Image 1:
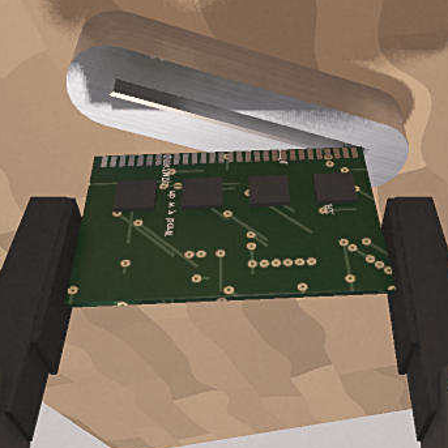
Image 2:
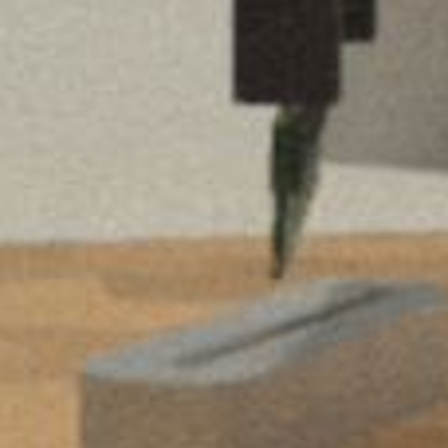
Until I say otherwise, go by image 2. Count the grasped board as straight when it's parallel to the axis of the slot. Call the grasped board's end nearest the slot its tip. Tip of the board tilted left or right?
Left
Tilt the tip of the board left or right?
Right
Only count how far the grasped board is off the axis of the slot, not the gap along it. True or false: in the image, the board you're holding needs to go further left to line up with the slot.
True
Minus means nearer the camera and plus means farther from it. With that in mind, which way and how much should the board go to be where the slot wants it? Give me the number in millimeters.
-3.2 mm
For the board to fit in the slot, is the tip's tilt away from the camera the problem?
Yes
